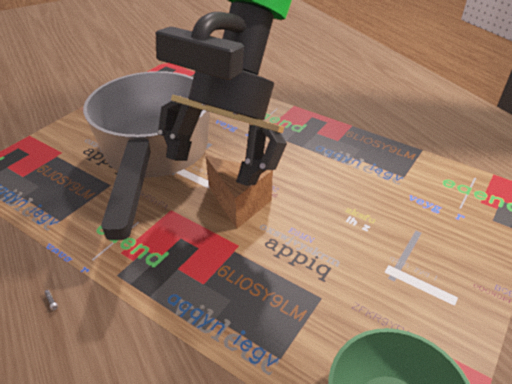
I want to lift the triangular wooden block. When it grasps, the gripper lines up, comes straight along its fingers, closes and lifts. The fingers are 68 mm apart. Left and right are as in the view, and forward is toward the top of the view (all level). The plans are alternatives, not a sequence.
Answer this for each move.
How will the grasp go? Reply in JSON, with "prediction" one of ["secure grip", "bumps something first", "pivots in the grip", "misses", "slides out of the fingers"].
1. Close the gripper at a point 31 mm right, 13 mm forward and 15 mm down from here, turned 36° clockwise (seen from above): {"prediction": "slides out of the fingers"}
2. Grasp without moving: {"prediction": "misses"}
